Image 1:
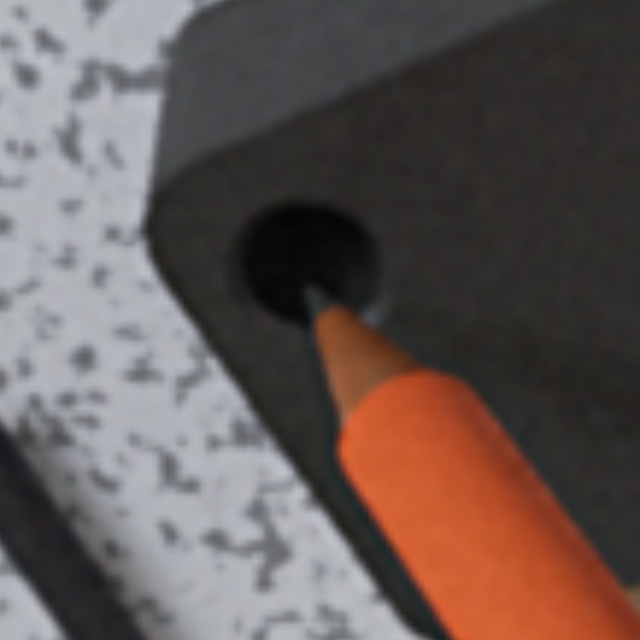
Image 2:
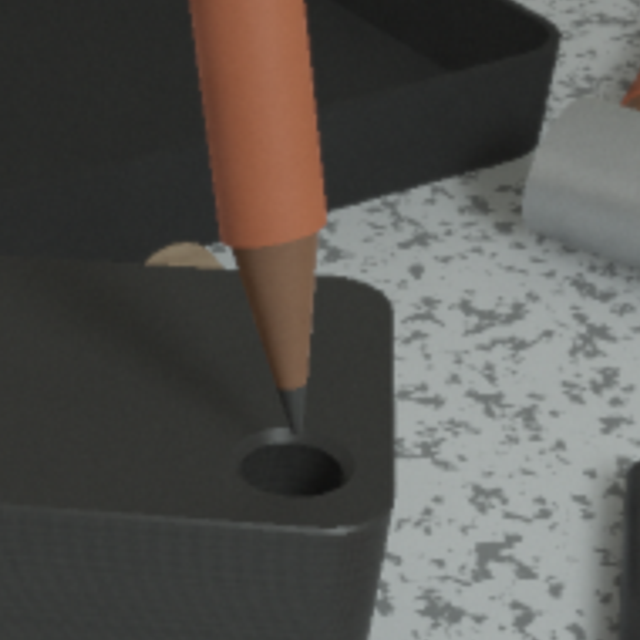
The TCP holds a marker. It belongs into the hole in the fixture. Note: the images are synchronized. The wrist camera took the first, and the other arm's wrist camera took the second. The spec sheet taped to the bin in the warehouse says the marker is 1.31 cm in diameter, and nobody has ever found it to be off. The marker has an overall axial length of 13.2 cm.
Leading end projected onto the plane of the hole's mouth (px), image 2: (293,462)

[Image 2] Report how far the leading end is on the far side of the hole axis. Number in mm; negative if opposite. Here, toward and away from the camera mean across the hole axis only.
-0.2

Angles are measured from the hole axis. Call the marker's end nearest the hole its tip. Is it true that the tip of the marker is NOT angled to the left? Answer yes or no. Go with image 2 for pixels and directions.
yes
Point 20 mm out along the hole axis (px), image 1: (316,365)
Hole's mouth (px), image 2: (292,461)
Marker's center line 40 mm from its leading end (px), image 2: (260,118)
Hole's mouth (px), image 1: (313,273)
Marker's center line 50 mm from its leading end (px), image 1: (523,592)
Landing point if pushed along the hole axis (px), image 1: (312,272)
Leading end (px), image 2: (297,432)

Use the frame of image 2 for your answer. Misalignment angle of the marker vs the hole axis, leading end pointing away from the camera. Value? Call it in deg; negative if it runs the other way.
-12
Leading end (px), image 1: (313,291)
